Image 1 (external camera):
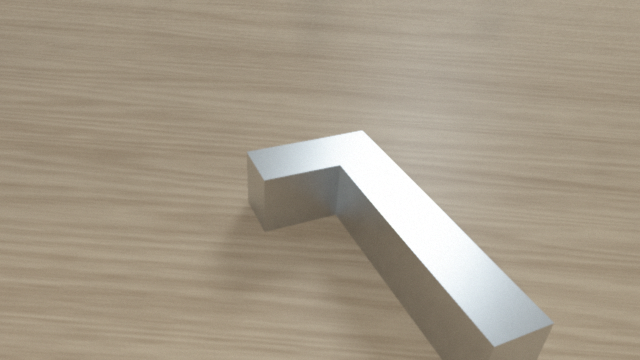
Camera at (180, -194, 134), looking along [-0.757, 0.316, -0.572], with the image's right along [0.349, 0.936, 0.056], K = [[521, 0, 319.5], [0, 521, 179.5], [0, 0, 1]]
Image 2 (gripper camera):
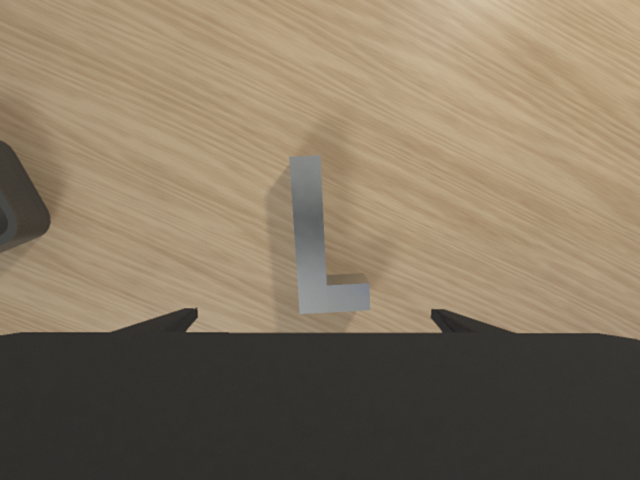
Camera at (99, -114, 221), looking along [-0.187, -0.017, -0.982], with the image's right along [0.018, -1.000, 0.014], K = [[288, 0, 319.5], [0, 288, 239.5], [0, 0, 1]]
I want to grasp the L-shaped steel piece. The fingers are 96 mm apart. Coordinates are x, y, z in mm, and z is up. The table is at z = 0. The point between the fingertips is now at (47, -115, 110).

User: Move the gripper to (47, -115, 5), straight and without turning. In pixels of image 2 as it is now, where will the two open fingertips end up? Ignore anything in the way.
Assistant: (252, 253) and (377, 254)

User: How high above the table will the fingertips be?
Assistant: 5 mm

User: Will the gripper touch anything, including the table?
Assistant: No.

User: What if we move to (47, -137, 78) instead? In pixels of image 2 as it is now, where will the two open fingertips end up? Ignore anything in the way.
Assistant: (266, 286) and (449, 287)

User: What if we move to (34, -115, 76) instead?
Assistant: (224, 308) and (404, 309)

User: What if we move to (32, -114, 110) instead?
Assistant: (198, 346) and (425, 346)

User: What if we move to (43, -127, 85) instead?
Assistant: (244, 300) and (436, 300)
